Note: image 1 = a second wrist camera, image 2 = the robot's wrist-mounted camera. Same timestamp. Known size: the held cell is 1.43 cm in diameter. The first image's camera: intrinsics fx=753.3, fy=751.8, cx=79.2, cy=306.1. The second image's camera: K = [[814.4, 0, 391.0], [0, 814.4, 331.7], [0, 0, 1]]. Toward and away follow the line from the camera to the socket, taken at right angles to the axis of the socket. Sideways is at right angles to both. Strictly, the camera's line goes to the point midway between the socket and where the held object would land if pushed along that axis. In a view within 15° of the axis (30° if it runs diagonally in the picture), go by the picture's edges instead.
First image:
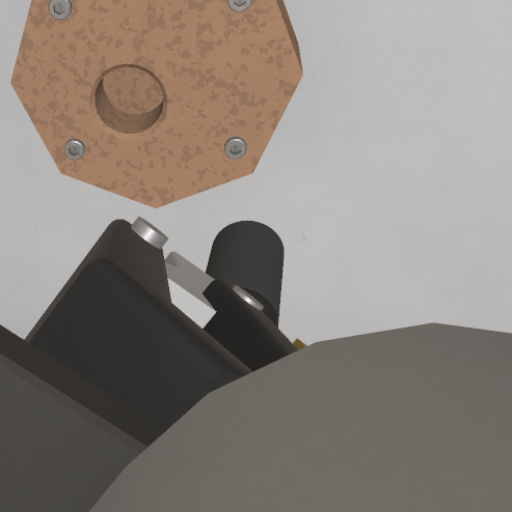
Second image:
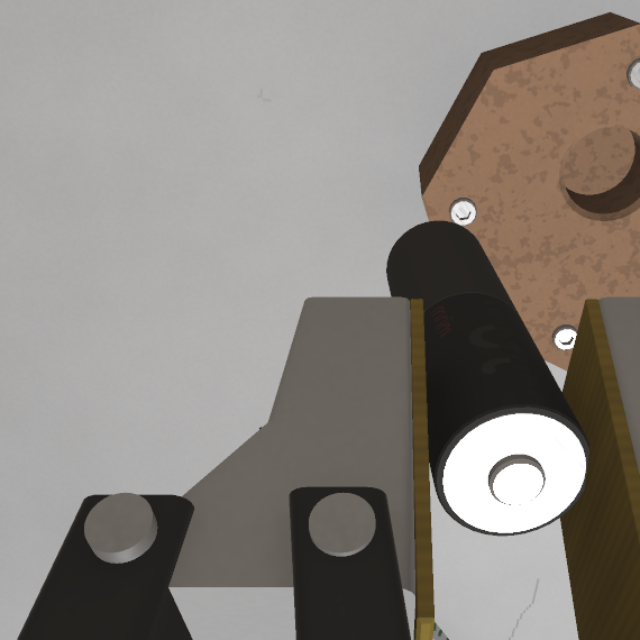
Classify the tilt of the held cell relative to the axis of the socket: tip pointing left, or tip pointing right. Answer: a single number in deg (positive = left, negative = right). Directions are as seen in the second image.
+5
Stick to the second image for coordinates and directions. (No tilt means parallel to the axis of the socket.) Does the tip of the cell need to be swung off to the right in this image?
Yes.
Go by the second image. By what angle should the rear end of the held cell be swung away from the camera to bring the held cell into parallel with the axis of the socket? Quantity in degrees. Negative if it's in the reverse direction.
-3
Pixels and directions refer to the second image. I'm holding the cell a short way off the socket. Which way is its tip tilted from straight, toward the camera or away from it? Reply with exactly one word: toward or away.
toward
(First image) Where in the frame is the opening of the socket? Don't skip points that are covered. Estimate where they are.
(128, 103)
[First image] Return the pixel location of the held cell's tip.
(247, 251)
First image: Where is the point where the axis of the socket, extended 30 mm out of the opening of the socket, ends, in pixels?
(108, 158)
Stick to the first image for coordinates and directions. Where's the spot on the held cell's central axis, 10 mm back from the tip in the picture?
(243, 276)
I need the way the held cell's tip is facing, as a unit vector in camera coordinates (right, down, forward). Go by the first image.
[0.26, -0.53, 0.81]
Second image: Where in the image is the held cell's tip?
(435, 267)
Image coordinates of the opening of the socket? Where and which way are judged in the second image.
(609, 172)
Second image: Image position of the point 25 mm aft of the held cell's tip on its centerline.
(465, 346)
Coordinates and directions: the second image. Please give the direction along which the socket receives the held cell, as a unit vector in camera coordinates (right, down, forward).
[0.00, -0.44, 0.90]
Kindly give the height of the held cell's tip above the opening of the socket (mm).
36.0
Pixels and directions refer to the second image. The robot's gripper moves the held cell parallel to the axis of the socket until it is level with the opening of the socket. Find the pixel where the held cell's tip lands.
(426, 194)
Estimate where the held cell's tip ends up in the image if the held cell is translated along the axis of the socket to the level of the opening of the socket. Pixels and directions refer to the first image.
(248, 172)
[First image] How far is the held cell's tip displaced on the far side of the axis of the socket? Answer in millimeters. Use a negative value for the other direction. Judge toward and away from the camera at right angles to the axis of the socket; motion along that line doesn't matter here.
+13.1
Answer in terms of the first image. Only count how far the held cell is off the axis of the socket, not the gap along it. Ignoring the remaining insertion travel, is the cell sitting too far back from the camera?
Yes.
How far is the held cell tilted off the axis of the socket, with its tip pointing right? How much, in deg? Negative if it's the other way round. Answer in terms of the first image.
+5
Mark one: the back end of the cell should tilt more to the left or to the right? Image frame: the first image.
right
